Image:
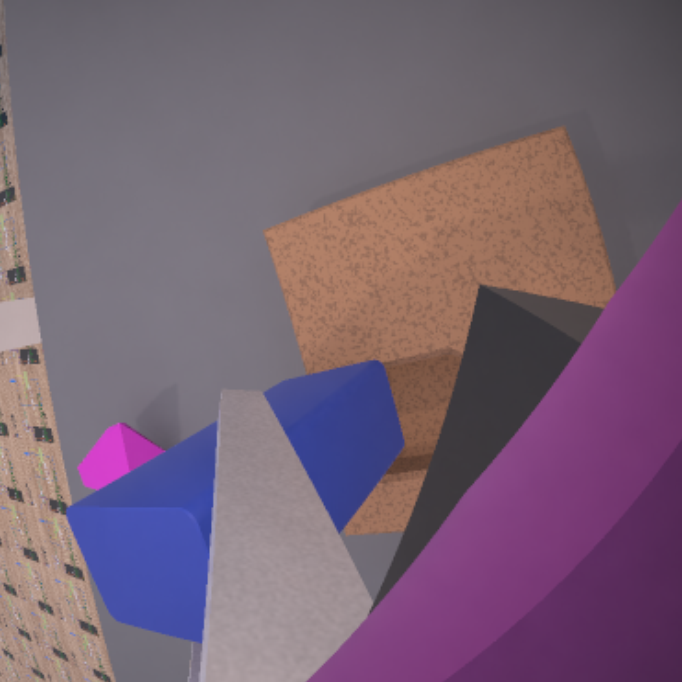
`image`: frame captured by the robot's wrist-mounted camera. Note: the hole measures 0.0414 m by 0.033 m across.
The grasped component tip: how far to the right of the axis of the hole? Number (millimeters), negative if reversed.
-20
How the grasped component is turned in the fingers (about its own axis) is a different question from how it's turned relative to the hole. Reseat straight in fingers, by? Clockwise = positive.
+30°
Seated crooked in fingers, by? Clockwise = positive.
-30°
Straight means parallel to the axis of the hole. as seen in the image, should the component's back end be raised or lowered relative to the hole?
it should be raised.
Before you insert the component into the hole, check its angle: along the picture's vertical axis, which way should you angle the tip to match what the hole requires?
Down
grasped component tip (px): [340, 414]
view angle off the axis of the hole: 20 degrees
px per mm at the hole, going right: 3.3
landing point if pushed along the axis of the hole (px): [344, 410]
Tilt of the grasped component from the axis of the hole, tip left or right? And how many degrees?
right, 4 degrees
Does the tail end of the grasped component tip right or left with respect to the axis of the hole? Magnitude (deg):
left, 4 degrees
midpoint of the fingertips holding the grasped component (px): [226, 498]
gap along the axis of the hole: 5 mm
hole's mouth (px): [407, 421]
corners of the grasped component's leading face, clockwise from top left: [277, 381], [382, 357], [407, 450], [303, 462]
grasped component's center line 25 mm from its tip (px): [303, 447]
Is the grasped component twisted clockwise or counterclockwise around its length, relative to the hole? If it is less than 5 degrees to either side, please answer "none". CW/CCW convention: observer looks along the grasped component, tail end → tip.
none
